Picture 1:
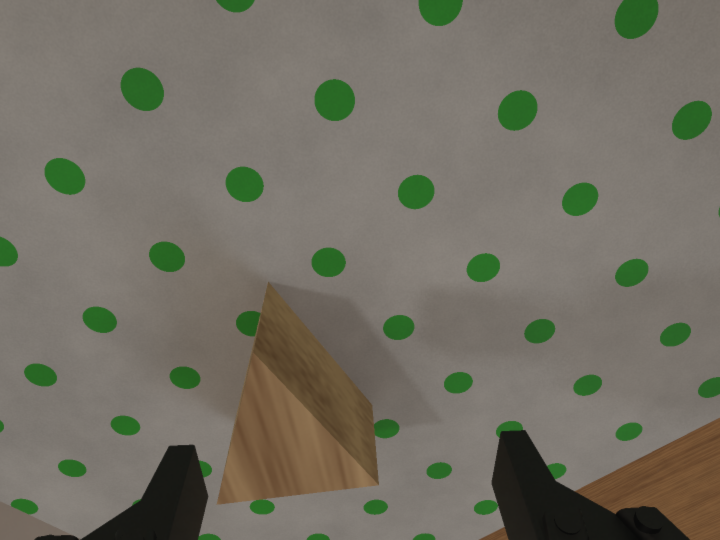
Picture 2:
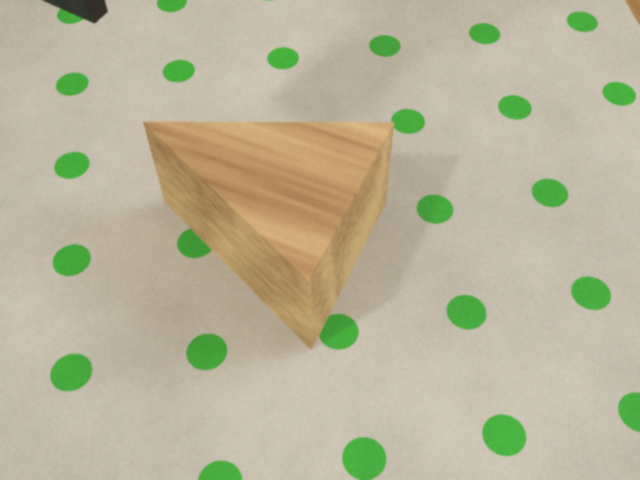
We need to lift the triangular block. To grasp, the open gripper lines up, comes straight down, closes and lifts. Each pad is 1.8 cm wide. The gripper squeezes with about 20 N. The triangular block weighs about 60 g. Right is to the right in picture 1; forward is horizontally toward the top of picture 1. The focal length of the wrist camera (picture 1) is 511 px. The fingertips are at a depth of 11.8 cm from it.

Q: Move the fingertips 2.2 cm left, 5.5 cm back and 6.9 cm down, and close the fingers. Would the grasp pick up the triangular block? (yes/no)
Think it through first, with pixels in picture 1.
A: Open fingertips: (206, 416) and (377, 409)
Their height above the table: 2.2 cm
Way in: clear.
The fingers overlap it by 2.0 cm from their tips.
Width at the pads: 5.1 cm
Once gripped, the pads press on it about 25° from head-on.
Weight: about 60 g
Center of mass: (289, 410), 0.2 cm horizontally from the middle of where it's gripped
The pads can hold that.
Answer: yes
